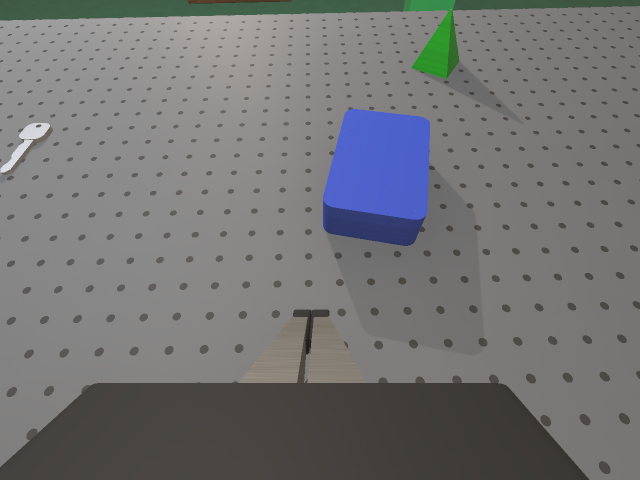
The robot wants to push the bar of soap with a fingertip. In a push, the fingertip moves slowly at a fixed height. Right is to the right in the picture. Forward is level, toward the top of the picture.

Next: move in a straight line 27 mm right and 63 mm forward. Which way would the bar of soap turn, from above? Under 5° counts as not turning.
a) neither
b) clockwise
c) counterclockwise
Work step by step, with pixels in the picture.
The push goes from [311, 316] to [359, 209].
In the picture, it goes mostly up.
The center of mass is at [378, 172].
The push's line passes through the center of mass.
Pushing up, through the center of mass, slides it with almost no turn.
Answer: a
